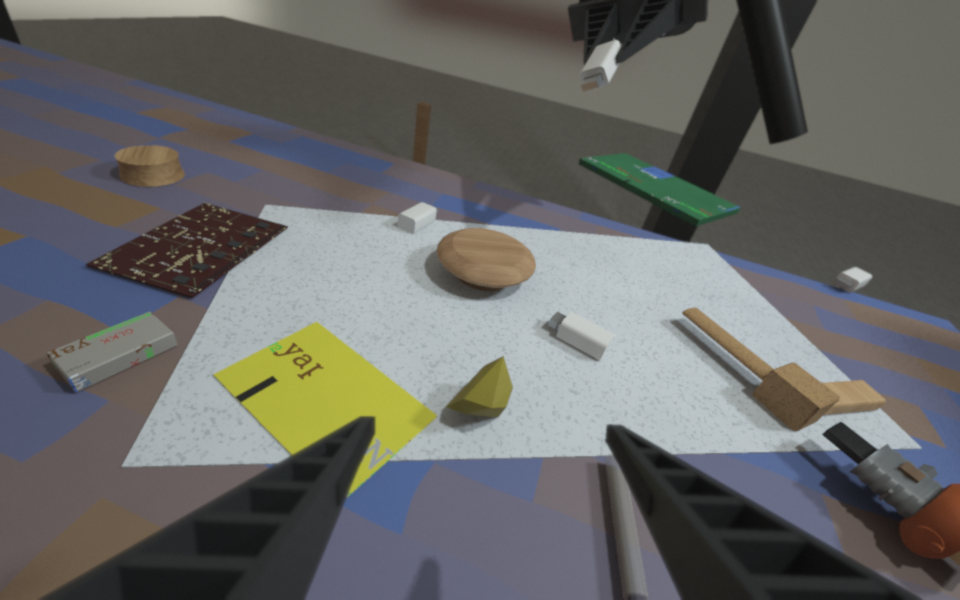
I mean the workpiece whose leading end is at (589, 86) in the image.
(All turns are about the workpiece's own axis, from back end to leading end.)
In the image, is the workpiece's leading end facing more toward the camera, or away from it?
toward
